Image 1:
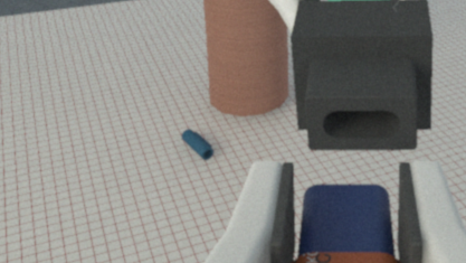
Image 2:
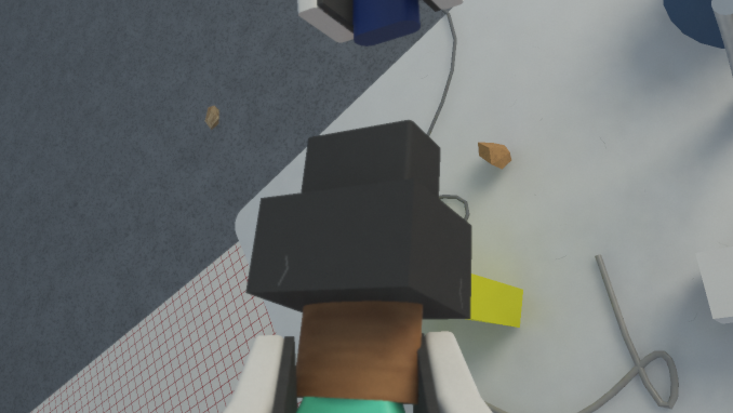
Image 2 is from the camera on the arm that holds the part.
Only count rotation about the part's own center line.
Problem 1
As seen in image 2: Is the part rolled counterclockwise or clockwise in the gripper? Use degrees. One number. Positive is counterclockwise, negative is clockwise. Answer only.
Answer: 30.5
